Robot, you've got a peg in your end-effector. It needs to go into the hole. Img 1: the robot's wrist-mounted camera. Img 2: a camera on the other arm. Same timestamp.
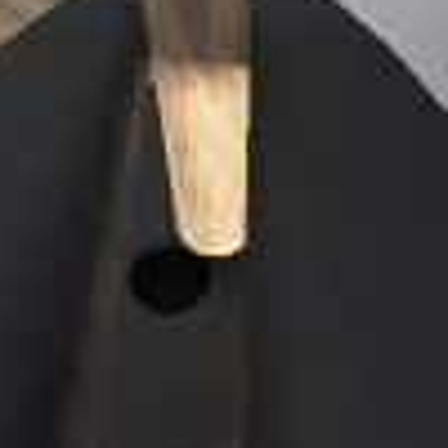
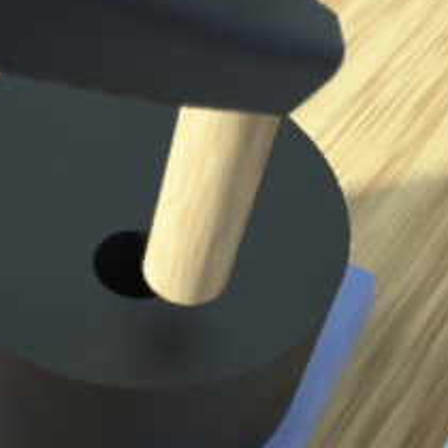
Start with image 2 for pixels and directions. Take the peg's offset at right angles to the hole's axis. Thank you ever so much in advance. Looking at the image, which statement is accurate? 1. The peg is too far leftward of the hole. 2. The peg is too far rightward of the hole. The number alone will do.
2
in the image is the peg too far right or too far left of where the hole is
too far right
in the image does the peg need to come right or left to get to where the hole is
left
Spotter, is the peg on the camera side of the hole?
Yes
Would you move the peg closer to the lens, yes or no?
No
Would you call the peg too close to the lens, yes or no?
Yes
